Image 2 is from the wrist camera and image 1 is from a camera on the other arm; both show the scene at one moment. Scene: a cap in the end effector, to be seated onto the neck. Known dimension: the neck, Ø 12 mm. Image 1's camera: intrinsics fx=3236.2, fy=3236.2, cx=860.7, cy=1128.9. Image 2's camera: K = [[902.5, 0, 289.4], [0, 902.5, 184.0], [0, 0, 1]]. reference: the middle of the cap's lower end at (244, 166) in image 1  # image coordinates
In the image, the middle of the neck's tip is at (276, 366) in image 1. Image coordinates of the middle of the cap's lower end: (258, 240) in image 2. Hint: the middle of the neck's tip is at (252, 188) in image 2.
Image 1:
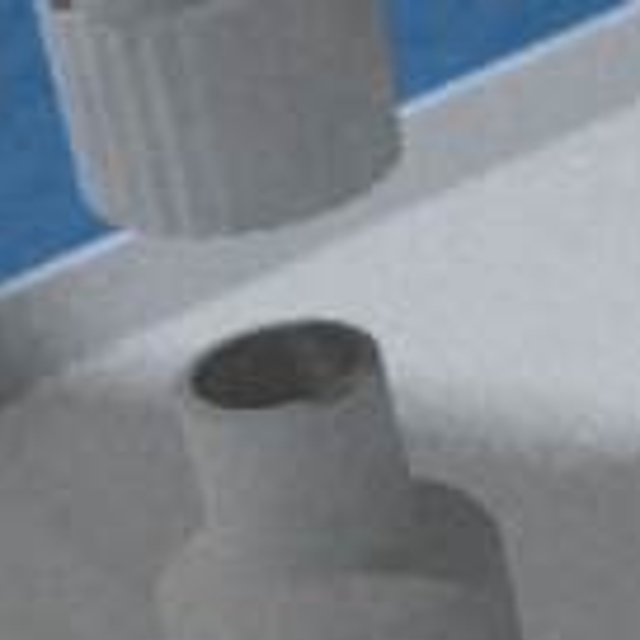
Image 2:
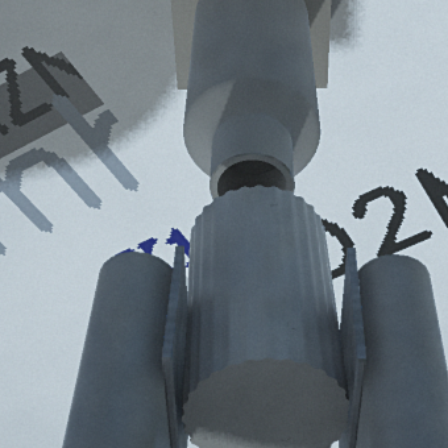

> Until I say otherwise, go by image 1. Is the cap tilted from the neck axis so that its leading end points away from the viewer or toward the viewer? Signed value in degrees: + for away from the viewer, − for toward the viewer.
1
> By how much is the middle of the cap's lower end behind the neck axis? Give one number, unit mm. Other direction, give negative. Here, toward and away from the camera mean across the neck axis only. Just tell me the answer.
-0.4
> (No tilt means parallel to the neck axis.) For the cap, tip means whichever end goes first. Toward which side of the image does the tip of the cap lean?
Left
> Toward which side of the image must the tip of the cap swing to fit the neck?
Right
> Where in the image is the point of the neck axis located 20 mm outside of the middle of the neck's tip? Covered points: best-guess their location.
(187, 24)
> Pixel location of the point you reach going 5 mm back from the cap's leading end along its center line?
(224, 77)
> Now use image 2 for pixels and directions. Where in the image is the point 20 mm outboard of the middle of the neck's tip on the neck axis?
(252, 288)
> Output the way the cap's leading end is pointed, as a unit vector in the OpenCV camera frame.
[-0.06, -0.58, 0.81]
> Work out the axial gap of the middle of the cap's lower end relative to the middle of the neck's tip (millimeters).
12.0
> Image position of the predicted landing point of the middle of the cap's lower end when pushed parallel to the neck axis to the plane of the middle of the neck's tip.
(257, 183)
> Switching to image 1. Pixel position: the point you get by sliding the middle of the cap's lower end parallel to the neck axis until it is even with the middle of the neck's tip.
(295, 365)
